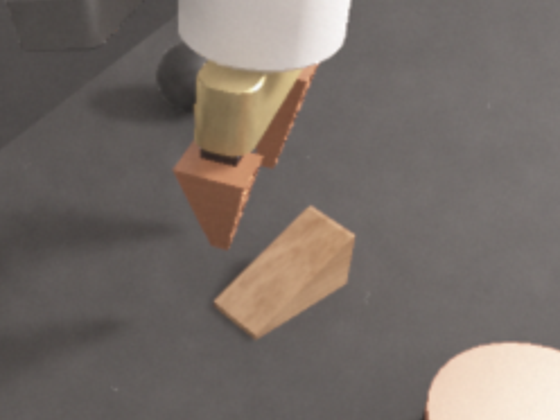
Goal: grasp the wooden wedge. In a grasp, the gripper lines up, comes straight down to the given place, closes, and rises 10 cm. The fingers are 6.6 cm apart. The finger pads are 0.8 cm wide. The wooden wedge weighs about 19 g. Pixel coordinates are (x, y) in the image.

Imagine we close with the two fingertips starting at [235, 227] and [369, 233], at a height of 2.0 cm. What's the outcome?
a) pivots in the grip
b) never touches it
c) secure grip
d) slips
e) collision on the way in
d
